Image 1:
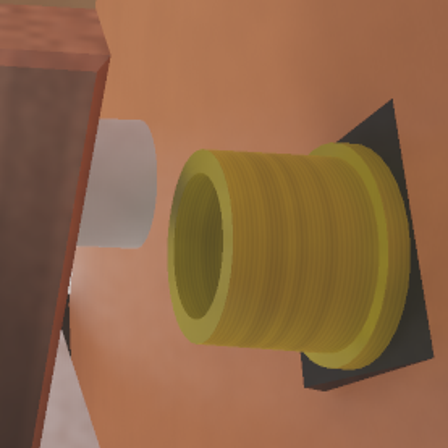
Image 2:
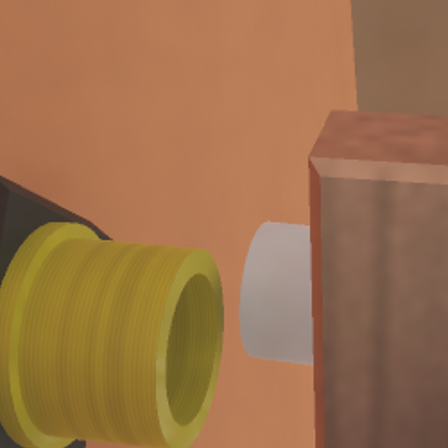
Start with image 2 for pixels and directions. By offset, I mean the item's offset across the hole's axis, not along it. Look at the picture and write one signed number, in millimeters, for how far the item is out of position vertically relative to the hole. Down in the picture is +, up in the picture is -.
-9.7 mm
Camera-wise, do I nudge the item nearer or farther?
nearer
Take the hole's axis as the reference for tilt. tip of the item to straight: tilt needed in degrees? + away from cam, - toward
-2°
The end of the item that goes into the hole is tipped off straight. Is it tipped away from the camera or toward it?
away
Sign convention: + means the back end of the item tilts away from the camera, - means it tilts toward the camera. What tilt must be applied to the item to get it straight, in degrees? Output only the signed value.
+2
